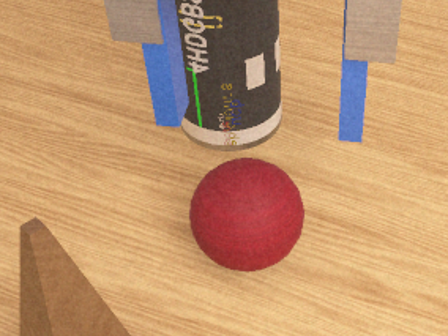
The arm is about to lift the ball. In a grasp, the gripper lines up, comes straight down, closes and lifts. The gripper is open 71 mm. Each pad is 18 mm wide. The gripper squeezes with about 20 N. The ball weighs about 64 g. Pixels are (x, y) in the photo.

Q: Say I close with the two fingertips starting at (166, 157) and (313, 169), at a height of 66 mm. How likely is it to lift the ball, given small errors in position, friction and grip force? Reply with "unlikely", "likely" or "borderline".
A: unlikely
